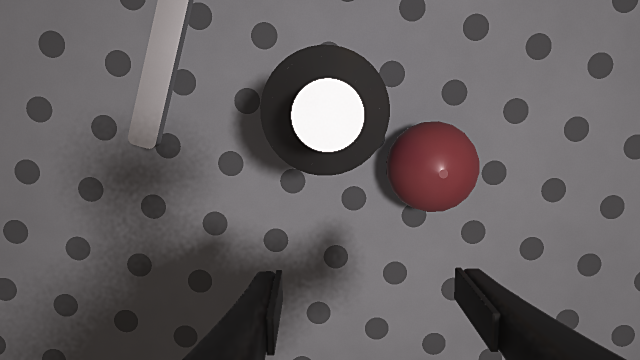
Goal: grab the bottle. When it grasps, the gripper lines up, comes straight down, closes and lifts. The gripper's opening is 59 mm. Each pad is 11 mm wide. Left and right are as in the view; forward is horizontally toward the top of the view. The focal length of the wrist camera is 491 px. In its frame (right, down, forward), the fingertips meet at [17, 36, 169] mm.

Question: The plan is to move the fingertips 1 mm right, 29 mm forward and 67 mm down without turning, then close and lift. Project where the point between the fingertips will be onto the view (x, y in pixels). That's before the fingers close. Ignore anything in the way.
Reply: [355, 171]

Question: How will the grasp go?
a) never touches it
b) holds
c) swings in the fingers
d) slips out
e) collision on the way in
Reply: a

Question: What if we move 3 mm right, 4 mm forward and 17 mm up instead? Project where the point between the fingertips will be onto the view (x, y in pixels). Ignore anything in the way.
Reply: [386, 292]

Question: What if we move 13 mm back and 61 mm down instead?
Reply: [354, 260]

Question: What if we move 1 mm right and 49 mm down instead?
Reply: [358, 242]

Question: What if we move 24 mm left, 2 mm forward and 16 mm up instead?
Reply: [296, 297]

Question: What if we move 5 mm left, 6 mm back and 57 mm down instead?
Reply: [343, 248]

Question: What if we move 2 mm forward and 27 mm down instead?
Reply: [360, 253]

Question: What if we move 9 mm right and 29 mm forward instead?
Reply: [398, 200]
